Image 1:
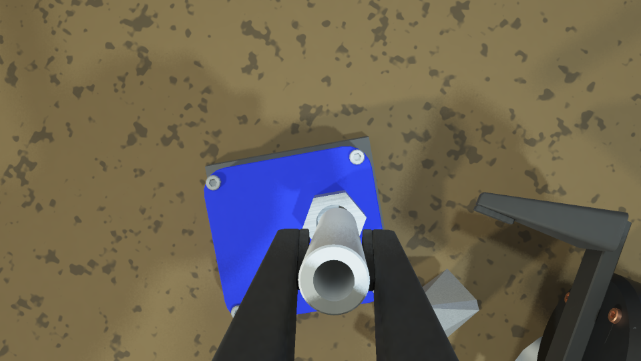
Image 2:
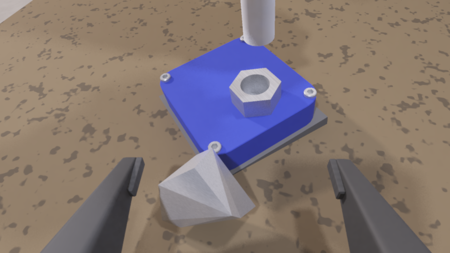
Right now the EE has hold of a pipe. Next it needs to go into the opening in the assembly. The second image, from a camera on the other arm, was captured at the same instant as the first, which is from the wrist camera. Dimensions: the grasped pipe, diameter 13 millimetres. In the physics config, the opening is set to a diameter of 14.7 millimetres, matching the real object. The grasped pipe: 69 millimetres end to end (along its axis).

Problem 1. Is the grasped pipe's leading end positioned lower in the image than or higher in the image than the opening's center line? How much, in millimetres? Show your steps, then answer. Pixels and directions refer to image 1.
Tip at (337, 226), opening at (334, 223)
Gap along the axis ≈ 27.2 mm
Pushed straight in, it lands at (337, 215)
Its miss has a component of 7.9 px toward the top of the picture
Scale that way ≈ 2.48 px/mm
Offset = 7.9 / 2.48 = 3.2 mm
So: Higher, 3.2 mm

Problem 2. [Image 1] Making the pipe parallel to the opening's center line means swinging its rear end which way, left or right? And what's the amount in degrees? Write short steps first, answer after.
Tip at (337, 226)
50 mm back along its center line: (335, 258)
If it were straight, that would be at (338, 265)
The difference has a component of 2.9 px left
At about 4.47 px/mm, that's 2.9 / 4.47 = 0.6 mm
Its rear end leans asin(0.6 / 50) = 1° that way, so its tip points right
So: Right, 1°

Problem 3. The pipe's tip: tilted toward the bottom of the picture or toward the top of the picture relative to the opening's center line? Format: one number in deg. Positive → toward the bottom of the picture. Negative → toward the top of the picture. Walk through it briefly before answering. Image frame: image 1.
Tip at (337, 226)
50 mm back along its center line: (335, 258)
If it were straight, that would be at (338, 265)
The difference has a component of 6.9 px toward the top of the picture
At about 4.41 px/mm, that's 6.9 / 4.41 = 1.6 mm
Its rear end leans asin(1.6 / 50) = 2° that way, so its tip points toward the bottom of the picture
So: 2
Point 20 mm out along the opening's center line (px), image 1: (334, 232)
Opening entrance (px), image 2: (254, 84)
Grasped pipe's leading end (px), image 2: (259, 36)
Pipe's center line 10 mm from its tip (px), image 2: (258, 15)
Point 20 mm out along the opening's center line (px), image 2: (252, 51)
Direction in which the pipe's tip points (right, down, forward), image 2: [0.12, 0.63, 0.77]
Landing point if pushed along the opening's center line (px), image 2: (261, 83)

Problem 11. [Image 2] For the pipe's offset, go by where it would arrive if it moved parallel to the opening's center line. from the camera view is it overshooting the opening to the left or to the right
to the right

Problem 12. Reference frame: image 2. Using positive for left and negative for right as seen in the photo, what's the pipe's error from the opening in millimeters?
-3.4 mm

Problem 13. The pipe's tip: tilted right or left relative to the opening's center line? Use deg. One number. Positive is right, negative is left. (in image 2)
-1
